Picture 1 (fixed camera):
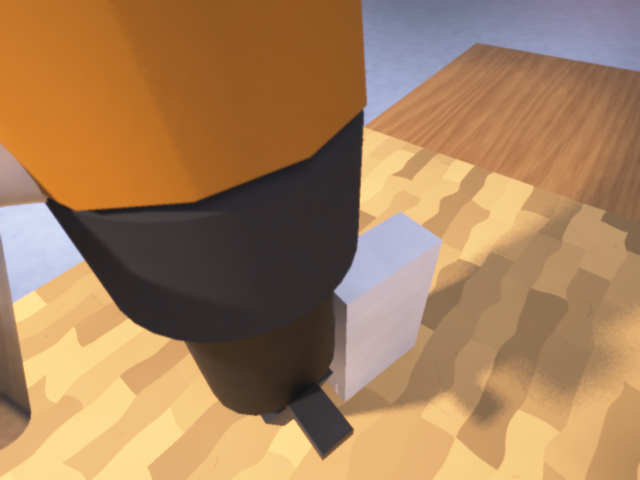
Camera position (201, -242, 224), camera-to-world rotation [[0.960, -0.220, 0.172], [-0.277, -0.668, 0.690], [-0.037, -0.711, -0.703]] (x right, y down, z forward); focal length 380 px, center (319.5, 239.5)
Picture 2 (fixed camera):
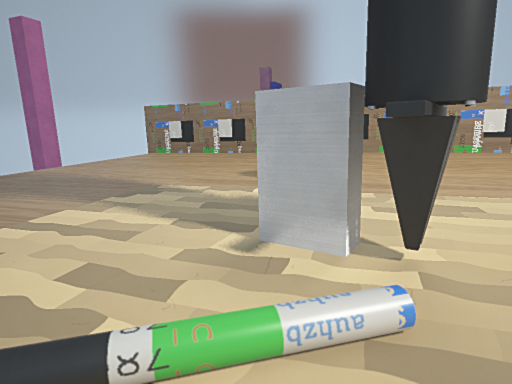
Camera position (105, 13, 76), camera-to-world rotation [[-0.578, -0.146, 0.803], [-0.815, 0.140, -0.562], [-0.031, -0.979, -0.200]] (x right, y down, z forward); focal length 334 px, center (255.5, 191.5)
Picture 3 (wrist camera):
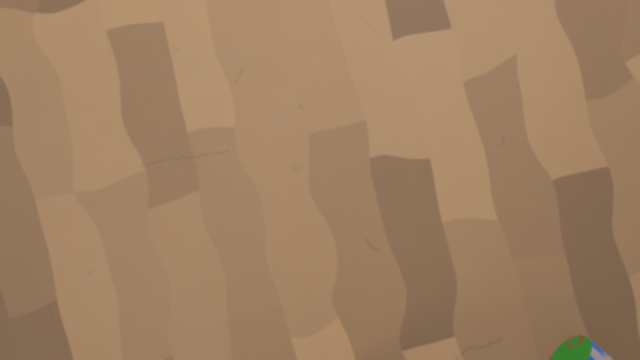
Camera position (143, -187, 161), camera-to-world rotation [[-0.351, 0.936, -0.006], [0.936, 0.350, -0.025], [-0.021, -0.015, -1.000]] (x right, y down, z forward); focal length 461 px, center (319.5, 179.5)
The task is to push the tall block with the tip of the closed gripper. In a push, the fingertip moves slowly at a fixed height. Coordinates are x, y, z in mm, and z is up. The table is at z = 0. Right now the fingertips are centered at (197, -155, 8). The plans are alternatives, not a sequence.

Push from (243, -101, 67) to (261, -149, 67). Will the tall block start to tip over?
Yes

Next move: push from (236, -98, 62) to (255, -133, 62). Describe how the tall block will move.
It starts to tip over.

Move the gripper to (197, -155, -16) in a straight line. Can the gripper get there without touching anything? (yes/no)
no

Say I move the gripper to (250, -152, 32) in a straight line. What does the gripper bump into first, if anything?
The tall block

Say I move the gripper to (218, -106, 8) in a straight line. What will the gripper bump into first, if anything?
The tall block
